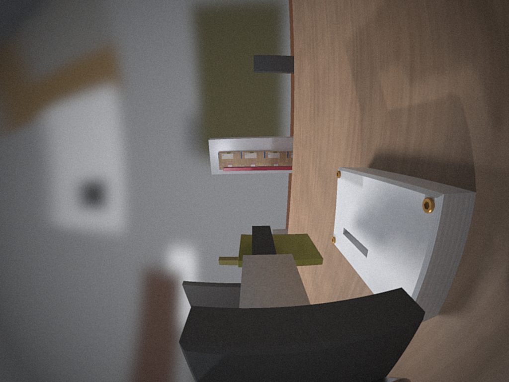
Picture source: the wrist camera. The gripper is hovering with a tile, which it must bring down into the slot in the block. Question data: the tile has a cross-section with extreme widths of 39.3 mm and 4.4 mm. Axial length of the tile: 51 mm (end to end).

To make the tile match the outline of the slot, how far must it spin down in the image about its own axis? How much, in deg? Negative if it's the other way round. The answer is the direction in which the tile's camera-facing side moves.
0
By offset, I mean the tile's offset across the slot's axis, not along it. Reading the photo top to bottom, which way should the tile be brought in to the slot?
Toward the top
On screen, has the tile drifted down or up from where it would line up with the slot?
Down
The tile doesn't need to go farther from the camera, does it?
No, it doesn't.
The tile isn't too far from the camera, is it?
Yes, it is.
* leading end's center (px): (314, 247)
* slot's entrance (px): (354, 241)
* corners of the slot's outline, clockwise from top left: (343, 227), (368, 249), (366, 258), (342, 233)
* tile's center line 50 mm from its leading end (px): (240, 248)
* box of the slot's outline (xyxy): [342, 227, 368, 258]
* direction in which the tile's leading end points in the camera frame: [1.00, 0.00, 0.01]
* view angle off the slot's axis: 64 degrees
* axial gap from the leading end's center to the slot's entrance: 28 mm
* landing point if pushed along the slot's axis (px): (351, 244)
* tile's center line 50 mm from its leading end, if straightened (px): (240, 250)
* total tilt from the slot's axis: 2 degrees
